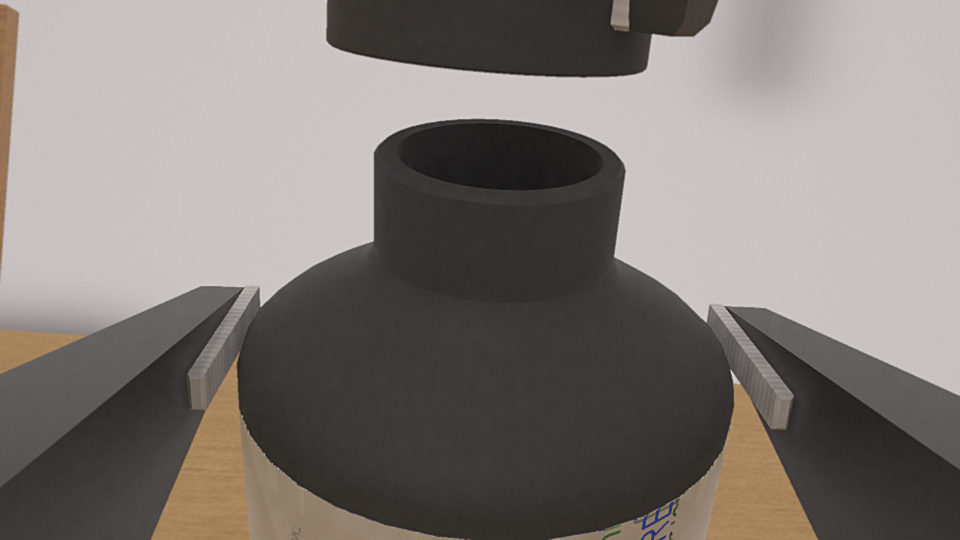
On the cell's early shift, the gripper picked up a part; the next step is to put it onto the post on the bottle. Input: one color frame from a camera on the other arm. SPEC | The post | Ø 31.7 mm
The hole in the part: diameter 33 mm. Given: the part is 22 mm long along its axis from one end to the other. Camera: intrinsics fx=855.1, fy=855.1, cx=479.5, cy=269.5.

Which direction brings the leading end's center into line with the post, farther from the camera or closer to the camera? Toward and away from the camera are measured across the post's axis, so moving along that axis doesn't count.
farther

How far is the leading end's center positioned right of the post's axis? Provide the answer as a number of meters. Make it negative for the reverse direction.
-0.0023

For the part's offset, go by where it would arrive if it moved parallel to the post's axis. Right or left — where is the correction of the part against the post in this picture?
Right

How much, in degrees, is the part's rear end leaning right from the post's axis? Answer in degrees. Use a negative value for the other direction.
1

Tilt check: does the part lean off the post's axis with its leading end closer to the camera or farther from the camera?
closer

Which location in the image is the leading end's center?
[487, 53]

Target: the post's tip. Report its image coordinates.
[500, 153]

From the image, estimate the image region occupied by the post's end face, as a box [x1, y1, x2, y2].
[378, 118, 621, 197]

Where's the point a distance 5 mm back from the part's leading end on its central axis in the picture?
[490, 8]

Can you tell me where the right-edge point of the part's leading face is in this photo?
[644, 67]

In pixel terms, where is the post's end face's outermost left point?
[379, 145]

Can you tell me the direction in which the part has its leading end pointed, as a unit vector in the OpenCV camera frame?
[-0.08, 0.94, 0.34]

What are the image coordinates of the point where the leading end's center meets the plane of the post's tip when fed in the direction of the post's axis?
[481, 161]
